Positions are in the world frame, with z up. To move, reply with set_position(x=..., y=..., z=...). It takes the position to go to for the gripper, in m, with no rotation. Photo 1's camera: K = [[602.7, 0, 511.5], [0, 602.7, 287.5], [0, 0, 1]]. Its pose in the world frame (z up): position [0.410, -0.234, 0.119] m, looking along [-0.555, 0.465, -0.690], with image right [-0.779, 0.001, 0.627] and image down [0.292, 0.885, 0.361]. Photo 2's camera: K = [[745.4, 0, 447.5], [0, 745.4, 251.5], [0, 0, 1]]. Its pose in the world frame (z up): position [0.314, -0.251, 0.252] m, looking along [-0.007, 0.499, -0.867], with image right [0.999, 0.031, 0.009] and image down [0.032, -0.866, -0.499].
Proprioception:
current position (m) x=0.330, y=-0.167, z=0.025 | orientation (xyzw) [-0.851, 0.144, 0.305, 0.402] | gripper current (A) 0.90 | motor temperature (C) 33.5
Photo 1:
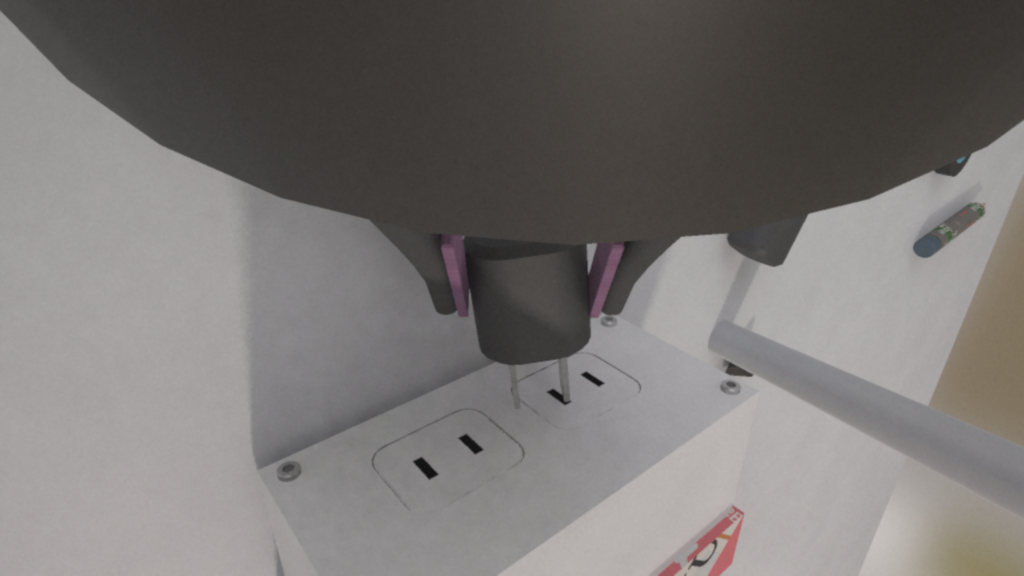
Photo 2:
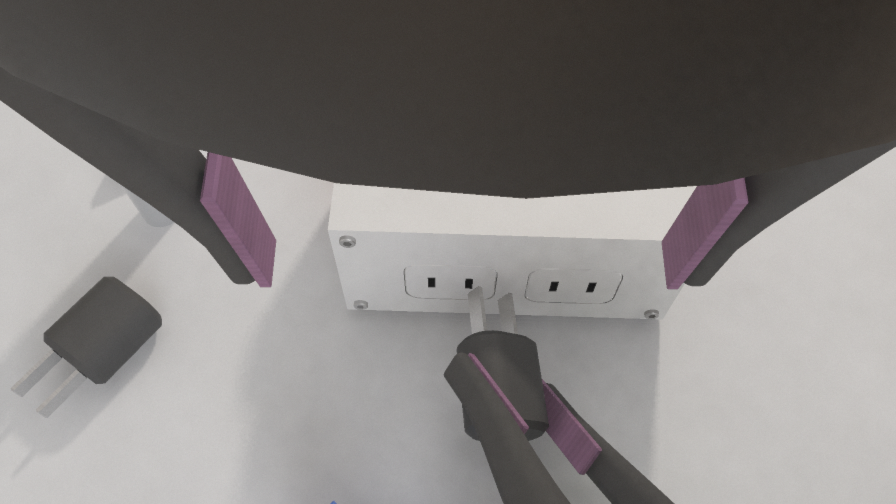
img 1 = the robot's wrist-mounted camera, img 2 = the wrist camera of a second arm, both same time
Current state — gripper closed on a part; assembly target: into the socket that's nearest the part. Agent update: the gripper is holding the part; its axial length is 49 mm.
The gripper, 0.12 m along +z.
set_position(x=0.330, y=-0.167, z=0.145)
